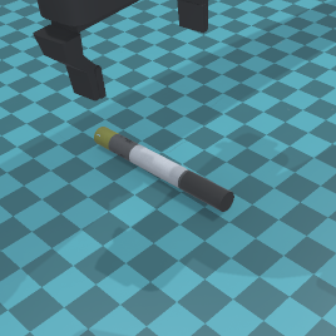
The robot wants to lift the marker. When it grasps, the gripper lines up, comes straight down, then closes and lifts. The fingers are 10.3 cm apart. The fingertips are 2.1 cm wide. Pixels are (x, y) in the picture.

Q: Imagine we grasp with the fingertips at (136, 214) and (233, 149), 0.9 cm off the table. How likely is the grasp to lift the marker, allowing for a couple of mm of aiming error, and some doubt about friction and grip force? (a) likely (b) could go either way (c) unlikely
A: b
